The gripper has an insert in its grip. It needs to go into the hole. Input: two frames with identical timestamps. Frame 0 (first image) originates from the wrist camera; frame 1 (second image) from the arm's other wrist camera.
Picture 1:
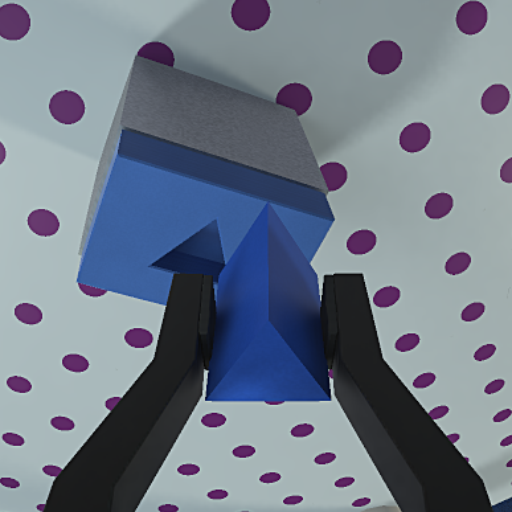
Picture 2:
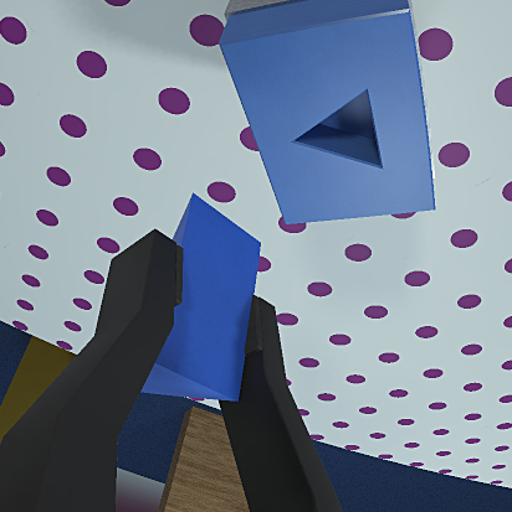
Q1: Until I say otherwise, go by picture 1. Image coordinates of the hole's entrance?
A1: (198, 258)
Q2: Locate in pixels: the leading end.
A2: (268, 251)
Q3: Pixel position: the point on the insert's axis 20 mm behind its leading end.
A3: (268, 296)
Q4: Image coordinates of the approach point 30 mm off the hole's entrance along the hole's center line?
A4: (202, 315)
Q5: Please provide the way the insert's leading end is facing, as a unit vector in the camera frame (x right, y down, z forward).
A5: [0.01, -0.44, 0.90]
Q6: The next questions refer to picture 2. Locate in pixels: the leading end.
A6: (208, 227)
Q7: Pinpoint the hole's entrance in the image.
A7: (347, 134)
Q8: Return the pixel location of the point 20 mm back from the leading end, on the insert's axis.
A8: (195, 289)
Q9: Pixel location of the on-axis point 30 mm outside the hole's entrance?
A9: (344, 200)
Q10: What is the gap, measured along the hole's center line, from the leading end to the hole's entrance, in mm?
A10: 41.2
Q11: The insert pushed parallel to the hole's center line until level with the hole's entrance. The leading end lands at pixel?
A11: (233, 137)
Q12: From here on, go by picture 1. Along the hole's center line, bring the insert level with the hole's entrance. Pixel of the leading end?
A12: (252, 177)
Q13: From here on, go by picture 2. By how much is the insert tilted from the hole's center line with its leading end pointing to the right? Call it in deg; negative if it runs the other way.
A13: -2.9
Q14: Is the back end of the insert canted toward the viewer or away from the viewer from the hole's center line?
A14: Away
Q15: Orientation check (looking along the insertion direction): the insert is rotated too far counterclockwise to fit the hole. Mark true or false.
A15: True
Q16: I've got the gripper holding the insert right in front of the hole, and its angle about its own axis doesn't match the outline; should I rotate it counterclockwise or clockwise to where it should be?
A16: Rotate it 23.5° clockwise.
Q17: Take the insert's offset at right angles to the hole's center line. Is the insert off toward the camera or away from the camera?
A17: away from the camera
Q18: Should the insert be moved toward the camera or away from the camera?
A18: toward the camera
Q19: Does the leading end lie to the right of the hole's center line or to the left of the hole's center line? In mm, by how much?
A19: 36.9 mm left
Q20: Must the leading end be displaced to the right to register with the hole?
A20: Yes
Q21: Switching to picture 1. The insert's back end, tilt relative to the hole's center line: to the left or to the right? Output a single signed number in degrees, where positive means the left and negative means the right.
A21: 7.1
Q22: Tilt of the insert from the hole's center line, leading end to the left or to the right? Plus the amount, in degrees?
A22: 7.1° right
